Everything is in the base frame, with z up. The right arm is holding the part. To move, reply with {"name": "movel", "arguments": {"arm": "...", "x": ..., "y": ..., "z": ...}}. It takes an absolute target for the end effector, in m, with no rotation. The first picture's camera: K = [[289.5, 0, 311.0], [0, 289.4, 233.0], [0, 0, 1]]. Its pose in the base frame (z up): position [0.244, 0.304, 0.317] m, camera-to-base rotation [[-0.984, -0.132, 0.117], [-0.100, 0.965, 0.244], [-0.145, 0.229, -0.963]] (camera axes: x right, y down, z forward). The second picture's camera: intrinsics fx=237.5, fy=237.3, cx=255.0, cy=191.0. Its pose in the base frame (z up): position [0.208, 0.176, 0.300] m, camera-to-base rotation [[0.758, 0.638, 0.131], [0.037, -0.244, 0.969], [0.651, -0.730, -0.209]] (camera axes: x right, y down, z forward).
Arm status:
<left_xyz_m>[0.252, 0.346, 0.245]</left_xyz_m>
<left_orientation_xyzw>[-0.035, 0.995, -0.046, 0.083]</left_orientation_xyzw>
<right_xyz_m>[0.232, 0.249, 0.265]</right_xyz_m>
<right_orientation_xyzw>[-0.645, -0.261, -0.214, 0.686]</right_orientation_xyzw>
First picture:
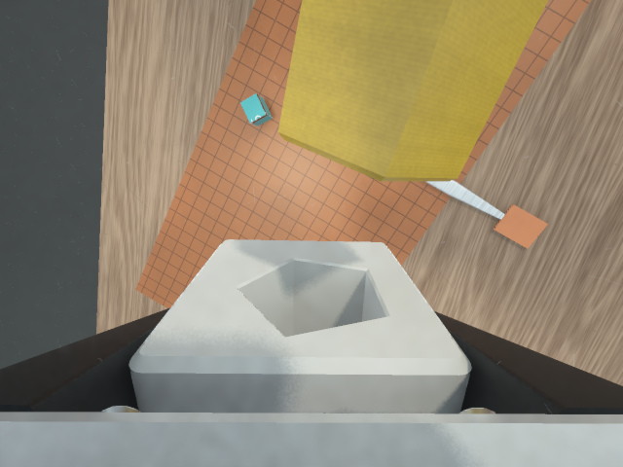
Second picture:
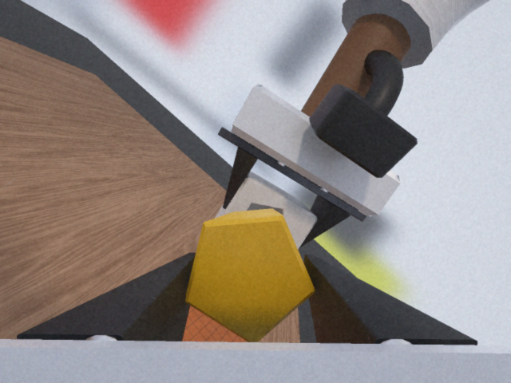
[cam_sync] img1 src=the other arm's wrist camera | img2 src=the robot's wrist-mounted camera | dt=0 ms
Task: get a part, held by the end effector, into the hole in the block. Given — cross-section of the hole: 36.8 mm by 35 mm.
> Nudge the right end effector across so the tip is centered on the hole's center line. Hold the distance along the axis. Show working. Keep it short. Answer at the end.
Now at [0.232, 0.249, 0.265]
Move by [0.010, 0.001, 0.000]
x: 0.232 + 0.010 = 0.242
y: 0.249 + 0.001 = 0.250
z: 0.265 + 0.000 = 0.265
Final answer: {"name": "movel", "arguments": {"arm": "right", "x": 0.242, "y": 0.250, "z": 0.265}}
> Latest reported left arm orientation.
[-0.035, 0.995, -0.046, 0.083]
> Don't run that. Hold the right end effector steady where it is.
{"name": "movel", "arguments": {"arm": "right", "x": 0.232, "y": 0.249, "z": 0.265}}
